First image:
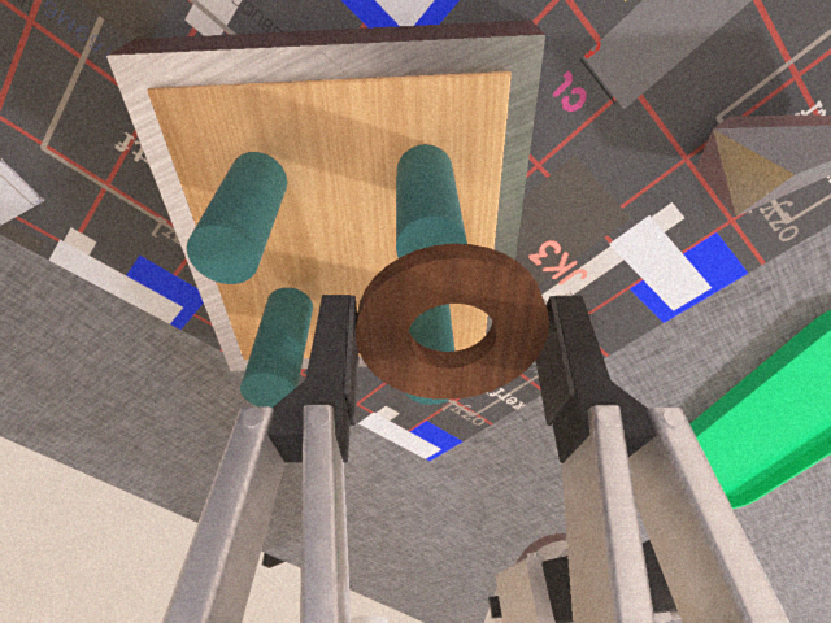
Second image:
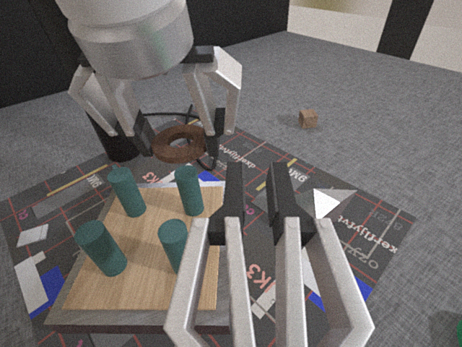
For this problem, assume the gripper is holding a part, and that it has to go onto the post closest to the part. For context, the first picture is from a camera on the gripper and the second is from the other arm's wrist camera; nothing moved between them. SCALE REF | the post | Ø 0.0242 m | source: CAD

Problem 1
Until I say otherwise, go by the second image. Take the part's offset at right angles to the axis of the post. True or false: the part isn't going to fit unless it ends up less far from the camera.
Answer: False
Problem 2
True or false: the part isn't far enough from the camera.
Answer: True
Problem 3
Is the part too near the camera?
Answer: Yes
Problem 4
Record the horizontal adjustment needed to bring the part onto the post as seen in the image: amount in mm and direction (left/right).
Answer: 2.7 mm left
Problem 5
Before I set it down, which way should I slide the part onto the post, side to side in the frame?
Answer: Left
